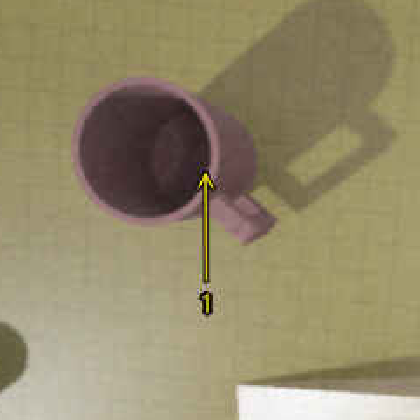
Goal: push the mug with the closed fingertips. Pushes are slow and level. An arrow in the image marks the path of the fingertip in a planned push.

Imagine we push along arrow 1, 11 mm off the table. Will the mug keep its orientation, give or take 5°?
Yes.
